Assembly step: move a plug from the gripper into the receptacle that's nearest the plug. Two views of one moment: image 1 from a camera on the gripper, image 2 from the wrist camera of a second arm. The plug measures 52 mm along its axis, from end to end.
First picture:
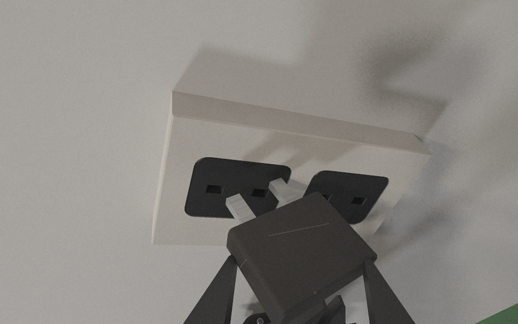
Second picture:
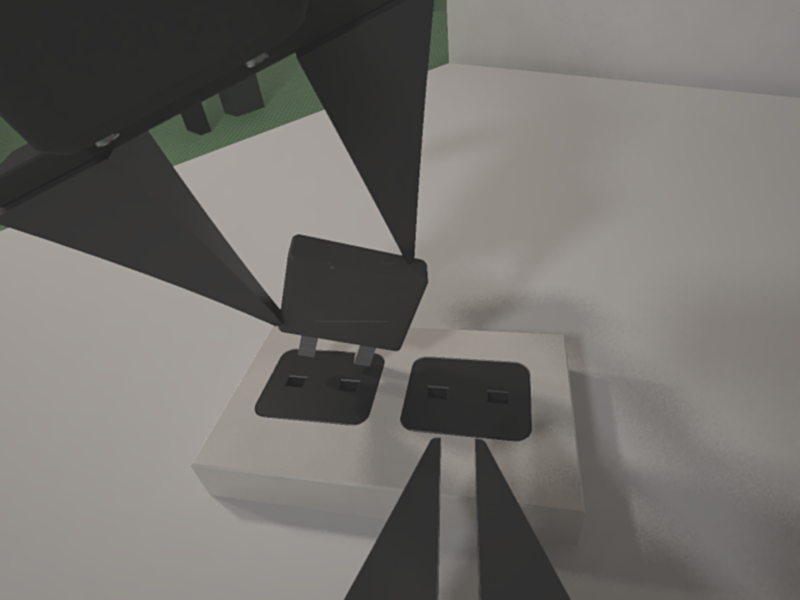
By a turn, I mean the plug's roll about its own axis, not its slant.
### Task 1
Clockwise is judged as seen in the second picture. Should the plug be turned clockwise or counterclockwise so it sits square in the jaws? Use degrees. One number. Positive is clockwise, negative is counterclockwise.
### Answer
-16
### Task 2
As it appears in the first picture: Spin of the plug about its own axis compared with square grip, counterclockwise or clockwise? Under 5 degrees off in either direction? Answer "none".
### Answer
Clockwise
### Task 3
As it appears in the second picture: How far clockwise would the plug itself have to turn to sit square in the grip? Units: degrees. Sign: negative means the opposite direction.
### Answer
-16
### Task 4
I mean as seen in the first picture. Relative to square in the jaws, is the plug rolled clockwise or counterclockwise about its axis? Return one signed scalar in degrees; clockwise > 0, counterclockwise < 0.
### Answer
+16
